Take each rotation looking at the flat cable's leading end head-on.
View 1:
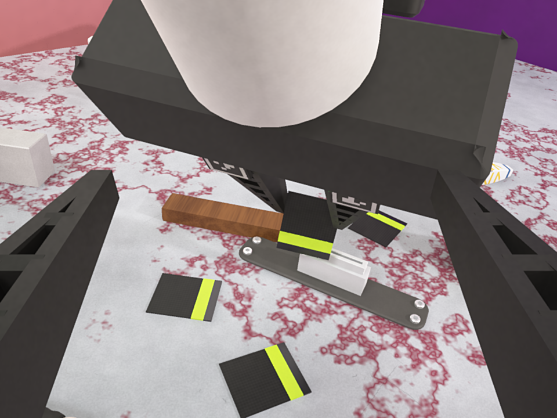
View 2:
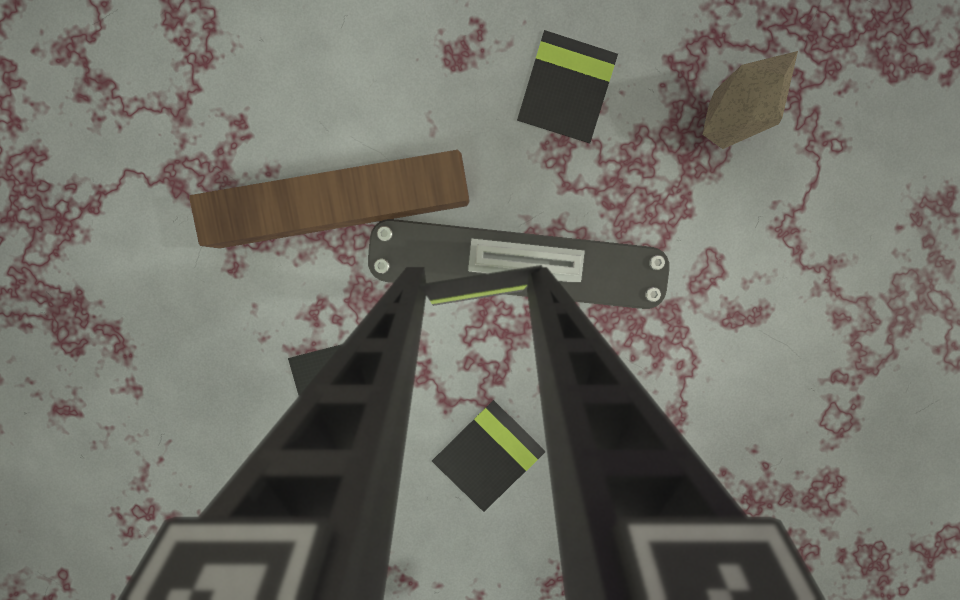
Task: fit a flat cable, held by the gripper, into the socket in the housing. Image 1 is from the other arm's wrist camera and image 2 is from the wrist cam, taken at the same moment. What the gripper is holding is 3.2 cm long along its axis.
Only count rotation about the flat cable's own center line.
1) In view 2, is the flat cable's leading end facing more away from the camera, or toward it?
away
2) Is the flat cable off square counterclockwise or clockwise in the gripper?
clockwise
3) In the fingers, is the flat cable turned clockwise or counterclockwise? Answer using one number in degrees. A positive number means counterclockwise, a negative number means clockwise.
-9.6
